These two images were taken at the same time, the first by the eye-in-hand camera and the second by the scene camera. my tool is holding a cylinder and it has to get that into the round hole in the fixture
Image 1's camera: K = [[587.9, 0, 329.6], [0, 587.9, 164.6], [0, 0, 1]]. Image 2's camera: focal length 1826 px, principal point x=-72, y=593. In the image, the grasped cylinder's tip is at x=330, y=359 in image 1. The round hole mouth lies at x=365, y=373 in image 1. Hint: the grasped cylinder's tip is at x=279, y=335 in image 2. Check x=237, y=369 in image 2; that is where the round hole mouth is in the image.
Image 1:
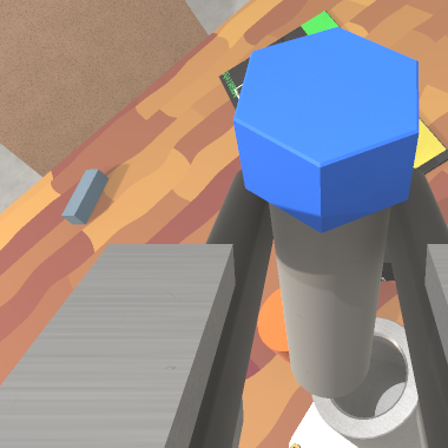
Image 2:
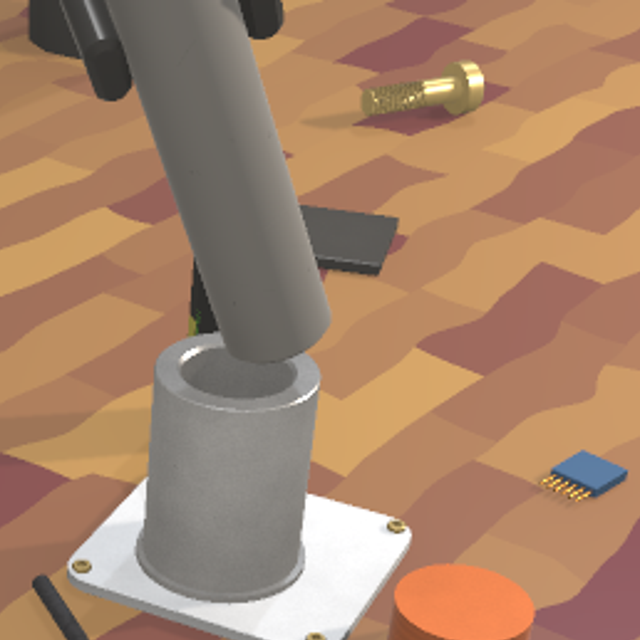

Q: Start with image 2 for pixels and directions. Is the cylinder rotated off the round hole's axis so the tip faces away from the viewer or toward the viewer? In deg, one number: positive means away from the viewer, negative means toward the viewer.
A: 6.9
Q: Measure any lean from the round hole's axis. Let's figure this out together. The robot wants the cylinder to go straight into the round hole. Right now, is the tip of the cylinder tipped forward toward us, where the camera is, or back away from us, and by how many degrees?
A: Back away from us, 6.9 degrees.
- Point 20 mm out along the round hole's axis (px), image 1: x=347, y=354
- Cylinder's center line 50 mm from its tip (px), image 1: x=330, y=294
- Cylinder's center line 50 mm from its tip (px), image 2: x=227, y=174
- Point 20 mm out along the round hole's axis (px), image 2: x=243, y=302
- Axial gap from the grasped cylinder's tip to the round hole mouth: 11 mm
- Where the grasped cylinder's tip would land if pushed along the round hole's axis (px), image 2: x=275, y=372
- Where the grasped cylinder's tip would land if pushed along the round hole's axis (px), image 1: x=340, y=369
